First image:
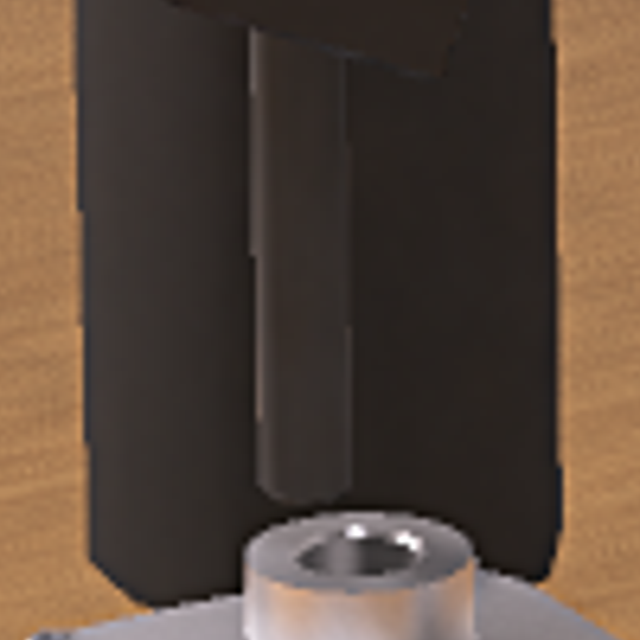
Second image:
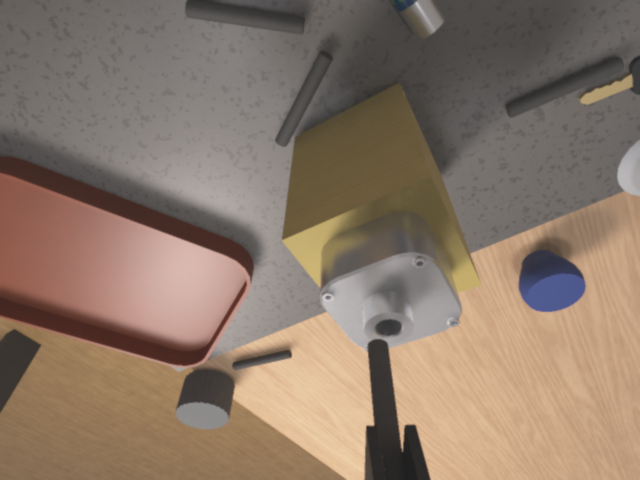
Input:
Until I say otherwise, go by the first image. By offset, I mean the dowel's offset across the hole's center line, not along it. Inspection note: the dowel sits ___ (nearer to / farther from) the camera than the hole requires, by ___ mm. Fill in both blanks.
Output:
Farther from, 4 mm
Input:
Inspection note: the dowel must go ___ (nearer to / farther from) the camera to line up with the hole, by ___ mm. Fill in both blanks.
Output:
Nearer to, 4 mm
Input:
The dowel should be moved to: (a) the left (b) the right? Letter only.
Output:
b
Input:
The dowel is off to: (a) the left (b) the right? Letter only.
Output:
a
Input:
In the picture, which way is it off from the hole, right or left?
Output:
left
